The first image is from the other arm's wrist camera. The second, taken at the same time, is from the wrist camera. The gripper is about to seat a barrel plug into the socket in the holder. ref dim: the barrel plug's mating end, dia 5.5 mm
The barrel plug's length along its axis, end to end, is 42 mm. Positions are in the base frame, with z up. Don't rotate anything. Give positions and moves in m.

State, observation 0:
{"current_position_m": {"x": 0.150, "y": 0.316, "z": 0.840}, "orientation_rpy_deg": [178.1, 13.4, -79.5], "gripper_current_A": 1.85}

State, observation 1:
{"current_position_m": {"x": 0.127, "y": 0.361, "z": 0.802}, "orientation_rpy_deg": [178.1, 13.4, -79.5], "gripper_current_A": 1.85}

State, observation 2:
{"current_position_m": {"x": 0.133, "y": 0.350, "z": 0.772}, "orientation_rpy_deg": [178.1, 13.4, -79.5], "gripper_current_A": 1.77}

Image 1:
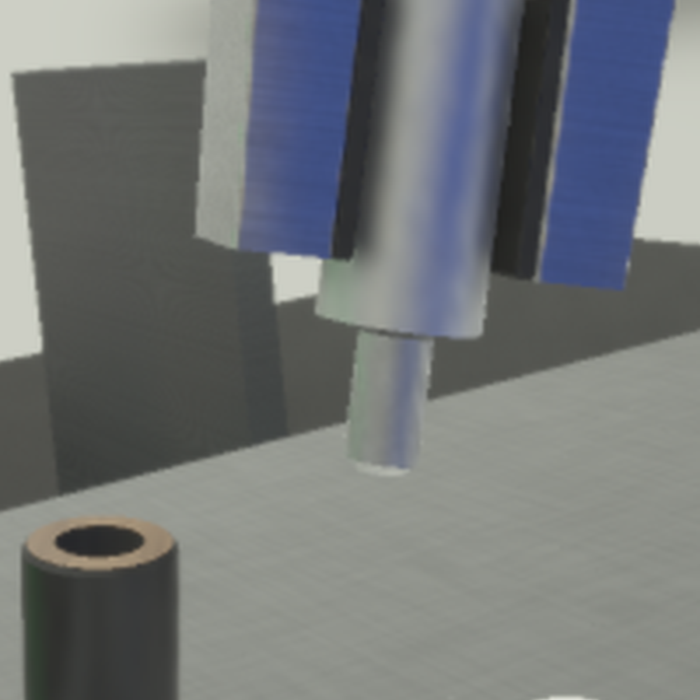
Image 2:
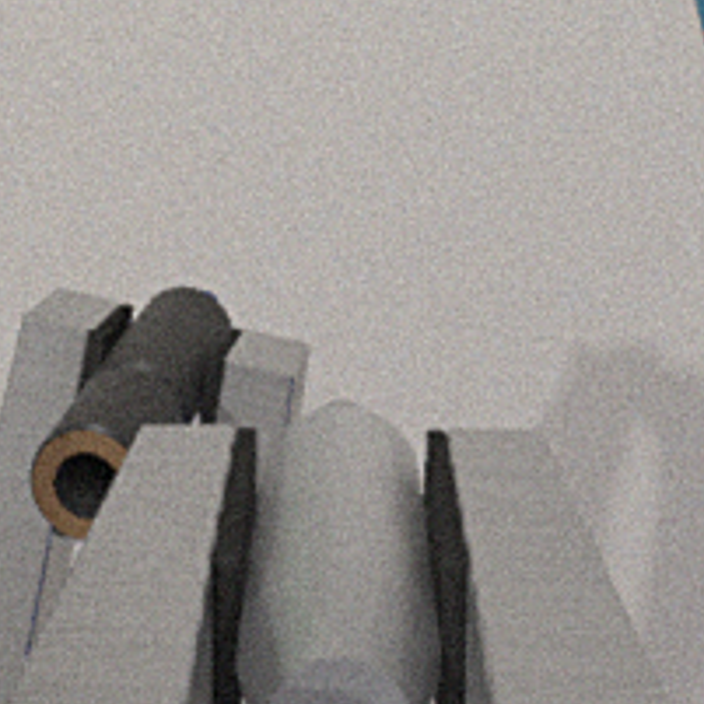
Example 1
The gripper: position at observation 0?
{"x": 0.150, "y": 0.316, "z": 0.840}
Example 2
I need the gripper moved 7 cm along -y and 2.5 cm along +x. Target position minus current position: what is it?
{"x": 0.025, "y": -0.070, "z": 0.000}
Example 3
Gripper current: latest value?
1.77 A
